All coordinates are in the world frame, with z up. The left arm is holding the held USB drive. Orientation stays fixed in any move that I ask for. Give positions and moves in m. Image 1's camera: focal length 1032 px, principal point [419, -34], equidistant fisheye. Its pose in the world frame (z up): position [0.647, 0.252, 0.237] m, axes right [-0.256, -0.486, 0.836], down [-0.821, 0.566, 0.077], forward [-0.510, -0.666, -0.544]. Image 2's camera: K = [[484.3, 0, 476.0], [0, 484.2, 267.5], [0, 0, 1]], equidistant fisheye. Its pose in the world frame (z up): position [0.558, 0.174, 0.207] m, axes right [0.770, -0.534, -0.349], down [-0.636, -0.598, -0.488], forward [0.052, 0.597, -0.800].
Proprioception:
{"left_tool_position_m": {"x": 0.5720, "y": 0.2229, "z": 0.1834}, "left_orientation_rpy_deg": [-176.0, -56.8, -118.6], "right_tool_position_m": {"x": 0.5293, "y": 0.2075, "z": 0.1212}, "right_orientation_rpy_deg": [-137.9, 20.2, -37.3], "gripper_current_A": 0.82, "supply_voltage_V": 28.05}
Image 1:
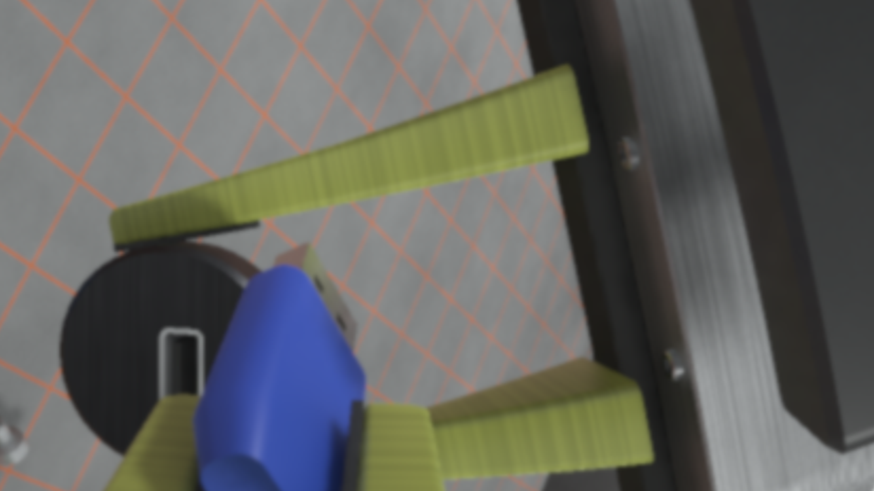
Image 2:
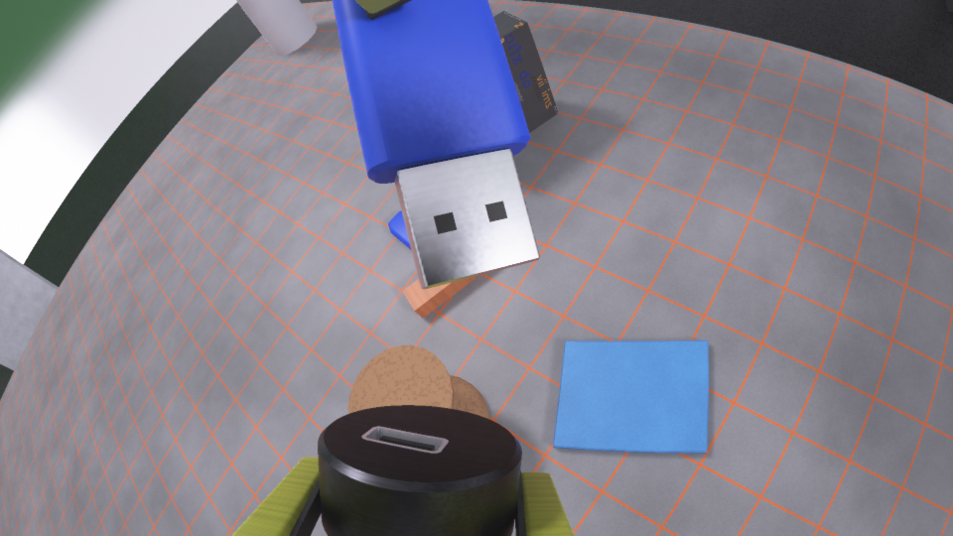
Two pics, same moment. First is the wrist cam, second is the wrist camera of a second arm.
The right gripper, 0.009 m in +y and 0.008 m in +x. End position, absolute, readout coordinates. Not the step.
{"x": 0.5373, "y": 0.2165, "z": 0.1212}
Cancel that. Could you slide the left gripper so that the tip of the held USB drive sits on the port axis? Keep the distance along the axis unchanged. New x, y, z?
{"x": 0.5667, "y": 0.2456, "z": 0.1668}
